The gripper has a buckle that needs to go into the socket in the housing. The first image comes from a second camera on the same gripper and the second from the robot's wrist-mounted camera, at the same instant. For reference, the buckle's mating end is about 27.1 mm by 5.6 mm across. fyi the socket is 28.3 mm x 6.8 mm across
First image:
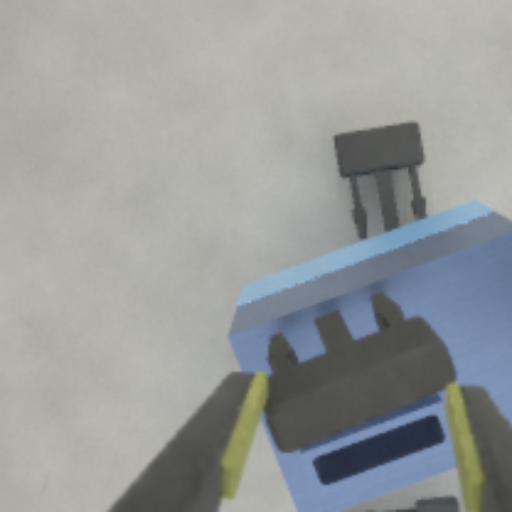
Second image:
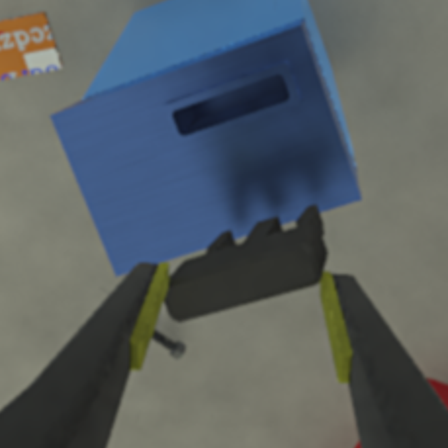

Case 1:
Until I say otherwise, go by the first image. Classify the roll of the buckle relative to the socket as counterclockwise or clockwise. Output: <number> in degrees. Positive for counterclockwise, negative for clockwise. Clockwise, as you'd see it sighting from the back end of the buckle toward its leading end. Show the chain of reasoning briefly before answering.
Across its leading end, its midline runs from (273, 348) to (386, 303)
Matched to the socket, that would run from (273, 348) to (386, 303)
So it's rolled about 0°
Answer: 0

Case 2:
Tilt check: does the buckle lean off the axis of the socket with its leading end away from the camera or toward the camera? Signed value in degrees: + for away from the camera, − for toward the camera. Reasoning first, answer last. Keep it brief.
If it were straight, the buckle would be seen about 15° from end-on
It's seen about 19° from end-on
Its back end leans 19 - 15 = 4° away from the camera, so its leading end points toward the camera
Answer: -4

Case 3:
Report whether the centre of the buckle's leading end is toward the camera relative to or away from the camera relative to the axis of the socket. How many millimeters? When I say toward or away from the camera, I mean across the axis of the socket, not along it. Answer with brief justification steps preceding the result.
Leading end at (330, 325), socket at (379, 450)
Gap along the axis ≈ 5.3 mm
Pushed straight in, it lands at (329, 319)
Its miss has a component of 137.6 px toward the camera
Scale that way ≈ 4.6 px/mm
Offset = 137.6 / 4.6 = 29.9 mm
Answer: toward, 29.9 mm

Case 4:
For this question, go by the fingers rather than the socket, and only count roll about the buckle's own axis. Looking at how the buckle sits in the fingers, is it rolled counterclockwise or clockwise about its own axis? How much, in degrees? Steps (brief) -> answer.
Across its leading end, its midline runs from (273, 348) to (386, 303)
Square in the fingers, that would run from (269, 325) to (390, 325)
So it's rolled about 23° counterclockwise
Answer: counterclockwise, 23°

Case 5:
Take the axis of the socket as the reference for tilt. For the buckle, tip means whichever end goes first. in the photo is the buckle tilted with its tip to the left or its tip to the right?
left

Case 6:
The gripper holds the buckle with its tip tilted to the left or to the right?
The tip is tilted to the left.
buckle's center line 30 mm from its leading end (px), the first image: (354, 380)
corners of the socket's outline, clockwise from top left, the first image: (310, 459), (436, 412), (447, 441), (322, 487)
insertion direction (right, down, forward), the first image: [-0.05, -0.14, 0.99]
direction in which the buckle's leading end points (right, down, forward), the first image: [-0.15, -0.19, 0.97]
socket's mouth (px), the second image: (230, 105)
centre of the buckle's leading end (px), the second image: (271, 229)
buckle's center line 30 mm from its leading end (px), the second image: (246, 270)
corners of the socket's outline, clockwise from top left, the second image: (170, 111), (281, 72), (291, 99), (180, 137)
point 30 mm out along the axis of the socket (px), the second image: (212, 131)
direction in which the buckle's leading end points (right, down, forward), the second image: [0.21, -0.15, 0.96]
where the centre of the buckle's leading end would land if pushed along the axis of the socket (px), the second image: (273, 222)

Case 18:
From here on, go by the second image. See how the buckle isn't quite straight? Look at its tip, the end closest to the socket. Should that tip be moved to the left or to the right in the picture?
Left
